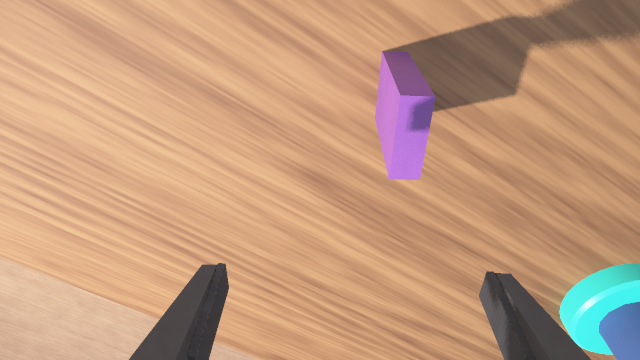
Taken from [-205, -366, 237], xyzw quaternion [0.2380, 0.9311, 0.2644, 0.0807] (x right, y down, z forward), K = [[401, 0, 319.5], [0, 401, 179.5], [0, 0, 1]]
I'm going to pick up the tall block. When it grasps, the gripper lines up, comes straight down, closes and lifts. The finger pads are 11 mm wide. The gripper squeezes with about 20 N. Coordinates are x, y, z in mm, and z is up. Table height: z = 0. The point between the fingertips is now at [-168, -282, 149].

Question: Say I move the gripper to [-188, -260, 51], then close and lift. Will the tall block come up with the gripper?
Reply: Yes.
